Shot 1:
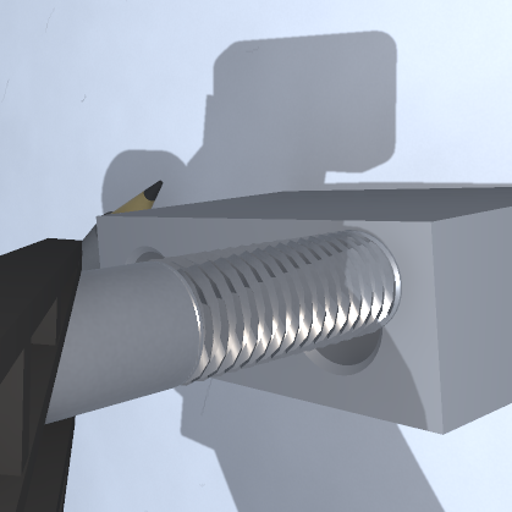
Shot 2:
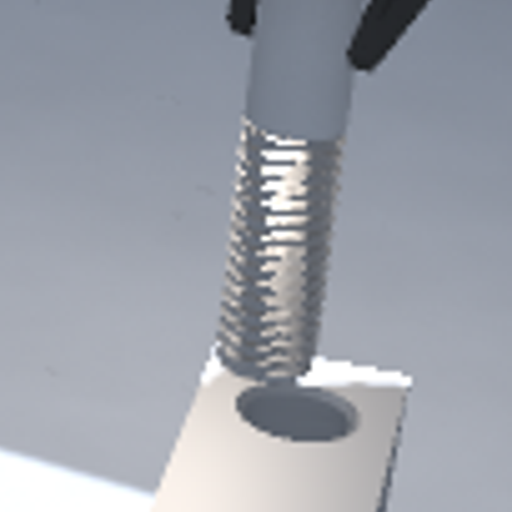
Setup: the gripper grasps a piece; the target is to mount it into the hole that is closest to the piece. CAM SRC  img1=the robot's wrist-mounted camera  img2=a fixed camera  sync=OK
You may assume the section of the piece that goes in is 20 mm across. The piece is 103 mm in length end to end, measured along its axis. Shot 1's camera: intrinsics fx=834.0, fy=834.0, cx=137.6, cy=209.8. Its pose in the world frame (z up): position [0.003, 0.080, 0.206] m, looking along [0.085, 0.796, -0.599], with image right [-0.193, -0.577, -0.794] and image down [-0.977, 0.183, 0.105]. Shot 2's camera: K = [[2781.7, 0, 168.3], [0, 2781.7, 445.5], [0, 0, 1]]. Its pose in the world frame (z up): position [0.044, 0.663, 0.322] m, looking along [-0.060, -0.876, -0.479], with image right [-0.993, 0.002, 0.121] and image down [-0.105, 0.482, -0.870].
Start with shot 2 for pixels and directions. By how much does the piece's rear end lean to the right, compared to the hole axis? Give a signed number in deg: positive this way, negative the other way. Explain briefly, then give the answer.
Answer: Leading end at (264, 362)
50 mm back along its center line: (296, 119)
If it were straight, that would be at (301, 123)
The difference has a component of 6.3 px to the left
At about 5.4 px/mm, that's 6.3 / 5.4 = 1.2 mm
Its rear end leans asin(1.2 / 50) = 1° that way, so its leading end points to the right
Answer: -1
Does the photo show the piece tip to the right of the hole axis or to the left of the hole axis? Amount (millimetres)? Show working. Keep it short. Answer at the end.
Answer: Leading end at (264, 362), hole at (297, 411)
Gap along the axis ≈ 3.8 mm
Pushed straight in, it lands at (262, 379)
Its miss has a component of 40.4 px to the left
Scale that way ≈ 5.2 px/mm
Offset = 40.4 / 5.2 = 7.8 mm
Answer: 7.8 mm left
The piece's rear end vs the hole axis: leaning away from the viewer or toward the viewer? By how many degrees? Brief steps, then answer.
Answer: If it were straight, the piece would be seen about 63° from end-on
It's seen about 65° from end-on
Its rear end leans 65 - 63 = 2° away from the viewer, so its leading end points toward the viewer
Answer: 2° away
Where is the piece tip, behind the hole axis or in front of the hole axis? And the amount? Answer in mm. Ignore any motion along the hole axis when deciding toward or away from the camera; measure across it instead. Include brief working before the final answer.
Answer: Shot 2: leading end at (264, 362), hole at (297, 411)
Shot 1: leading end at (359, 280), hole at (332, 316)
Let g be the gap along the axis, d the offset away from shot 2's camera, and s the offset to the right in shot 2
s ≈ -7.8 mm
In shot 2 it looks 8.4 mm out along the axis: 0.89 g + 0.46 d = 8.4
In shot 1 it looks -6.7 mm out along the axis: 0.67 g - 0.73 d + 0.17 s = -6.7
Solving: g = 3.8 mm, d = 10.9 mm
Answer: 10.9 mm behind
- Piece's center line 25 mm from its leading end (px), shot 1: (269, 300)
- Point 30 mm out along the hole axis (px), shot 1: (224, 346)
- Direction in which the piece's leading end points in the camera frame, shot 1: [0.78, -0.08, 0.62]
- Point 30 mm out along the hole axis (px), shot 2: (320, 269)
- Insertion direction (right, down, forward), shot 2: [-0.12, 0.87, 0.48]
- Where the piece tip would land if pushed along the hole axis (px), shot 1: (372, 277)
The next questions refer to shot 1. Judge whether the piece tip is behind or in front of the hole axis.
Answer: In front
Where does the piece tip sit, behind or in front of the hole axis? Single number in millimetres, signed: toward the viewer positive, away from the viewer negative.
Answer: 12.3
